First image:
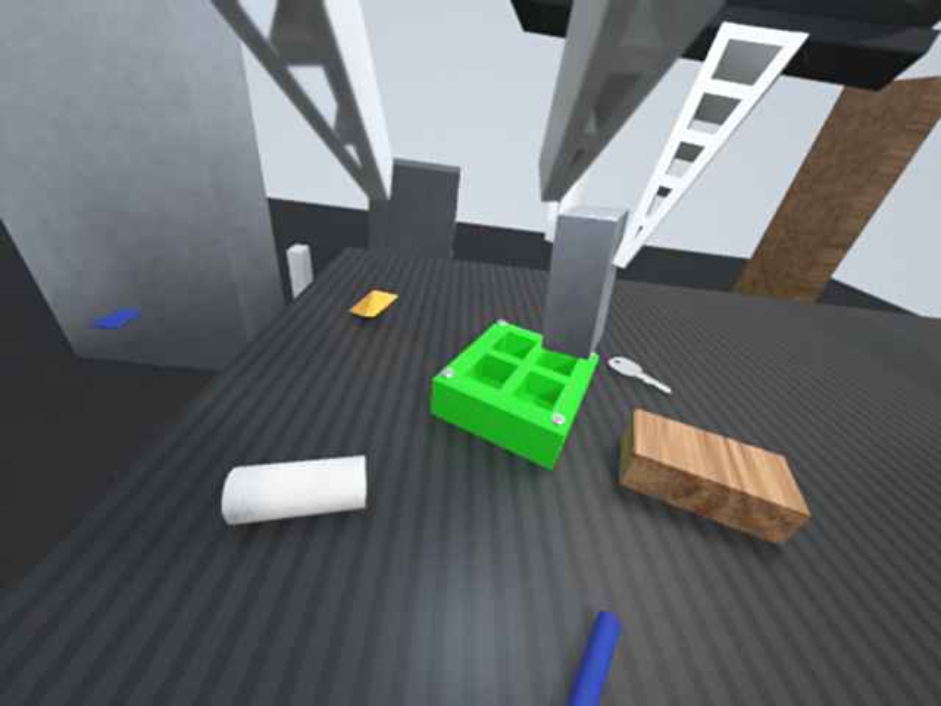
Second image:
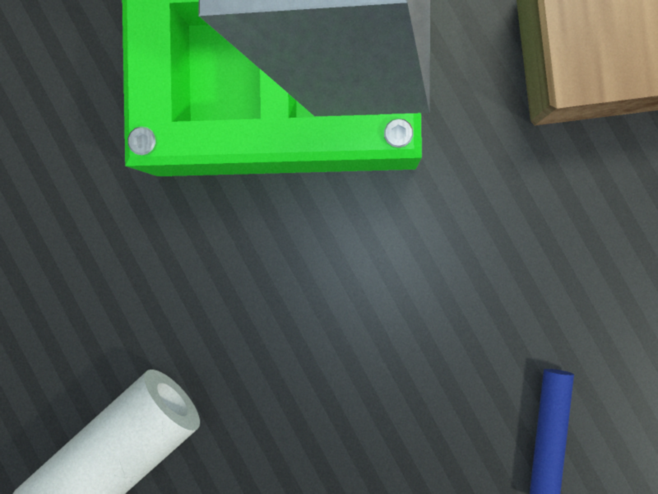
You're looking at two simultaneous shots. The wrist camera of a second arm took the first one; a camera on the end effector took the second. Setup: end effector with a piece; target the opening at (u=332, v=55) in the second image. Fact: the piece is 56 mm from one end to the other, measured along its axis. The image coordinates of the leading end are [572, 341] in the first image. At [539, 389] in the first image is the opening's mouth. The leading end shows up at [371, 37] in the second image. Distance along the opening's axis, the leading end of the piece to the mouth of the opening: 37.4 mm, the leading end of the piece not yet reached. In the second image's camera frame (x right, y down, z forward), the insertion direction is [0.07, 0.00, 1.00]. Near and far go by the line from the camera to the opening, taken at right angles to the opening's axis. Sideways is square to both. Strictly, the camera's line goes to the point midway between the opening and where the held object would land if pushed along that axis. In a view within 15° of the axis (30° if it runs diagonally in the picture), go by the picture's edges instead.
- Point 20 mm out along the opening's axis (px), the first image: [548, 358]
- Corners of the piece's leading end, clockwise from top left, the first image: [559, 325], [602, 335], [588, 361], [540, 348]
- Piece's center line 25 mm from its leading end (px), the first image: [581, 289]
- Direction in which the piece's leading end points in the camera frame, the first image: [-0.01, 0.87, 0.50]
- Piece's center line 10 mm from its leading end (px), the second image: [364, 19]
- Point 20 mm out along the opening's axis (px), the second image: [326, 28]
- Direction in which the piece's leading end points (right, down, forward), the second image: [0.19, -0.01, 0.98]
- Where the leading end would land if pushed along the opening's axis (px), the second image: [372, 87]
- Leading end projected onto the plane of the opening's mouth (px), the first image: [552, 404]
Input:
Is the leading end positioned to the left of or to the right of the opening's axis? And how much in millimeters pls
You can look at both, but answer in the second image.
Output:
8.4 mm right
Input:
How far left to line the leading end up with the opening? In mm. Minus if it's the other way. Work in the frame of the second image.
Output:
8.4
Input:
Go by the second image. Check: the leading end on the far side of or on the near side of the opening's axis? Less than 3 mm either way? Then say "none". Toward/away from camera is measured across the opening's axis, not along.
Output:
Near side
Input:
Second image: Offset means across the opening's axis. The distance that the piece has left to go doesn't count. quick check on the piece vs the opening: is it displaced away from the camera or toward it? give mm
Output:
toward the camera, 8.9 mm
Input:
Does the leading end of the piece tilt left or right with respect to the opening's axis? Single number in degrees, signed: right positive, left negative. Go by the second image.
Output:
7
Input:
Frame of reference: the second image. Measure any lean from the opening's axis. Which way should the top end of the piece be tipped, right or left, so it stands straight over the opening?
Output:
It should be tipped right.
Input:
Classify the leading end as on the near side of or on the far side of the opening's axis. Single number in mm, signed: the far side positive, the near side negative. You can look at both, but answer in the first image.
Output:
-9.1
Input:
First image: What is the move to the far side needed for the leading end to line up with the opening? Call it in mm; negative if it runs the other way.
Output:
9.1
